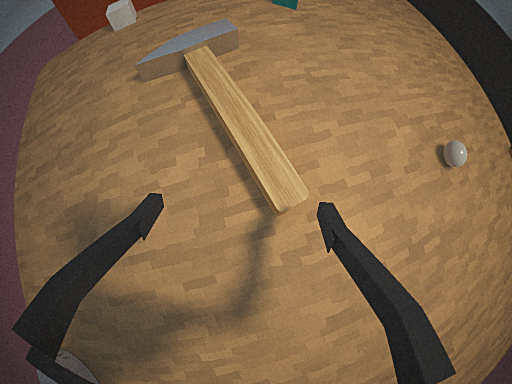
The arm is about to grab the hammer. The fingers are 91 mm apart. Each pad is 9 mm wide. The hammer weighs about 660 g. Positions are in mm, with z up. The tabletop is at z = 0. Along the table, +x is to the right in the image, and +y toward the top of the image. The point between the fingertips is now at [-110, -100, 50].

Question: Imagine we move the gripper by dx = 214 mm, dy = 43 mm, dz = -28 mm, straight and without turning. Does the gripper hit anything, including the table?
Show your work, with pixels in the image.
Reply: Path of the gripper's tip: [238, 204] to [453, 165]
Height above the table: 50 mm to 22 mm
Nothing is in the way.
Answer: No.

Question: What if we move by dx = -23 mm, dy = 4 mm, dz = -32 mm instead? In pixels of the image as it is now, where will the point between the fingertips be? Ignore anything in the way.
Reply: [210, 206]

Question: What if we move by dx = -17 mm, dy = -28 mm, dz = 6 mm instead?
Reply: [204, 254]

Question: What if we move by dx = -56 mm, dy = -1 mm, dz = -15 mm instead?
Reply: [156, 209]

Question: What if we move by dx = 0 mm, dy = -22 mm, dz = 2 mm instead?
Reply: [237, 244]
